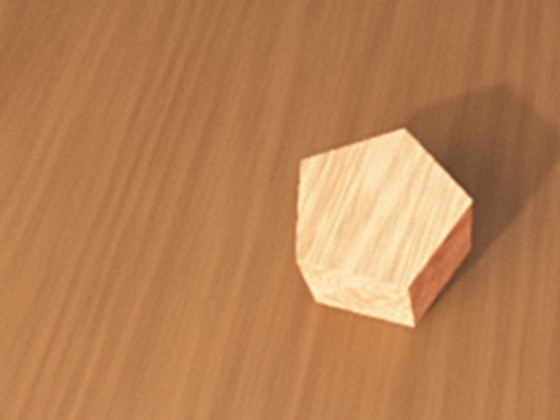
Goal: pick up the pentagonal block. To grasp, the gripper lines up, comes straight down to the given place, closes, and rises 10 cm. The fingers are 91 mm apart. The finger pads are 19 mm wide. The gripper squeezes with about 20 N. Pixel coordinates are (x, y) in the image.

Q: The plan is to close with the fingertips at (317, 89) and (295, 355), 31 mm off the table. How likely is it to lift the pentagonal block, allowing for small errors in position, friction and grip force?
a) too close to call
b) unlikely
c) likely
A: a
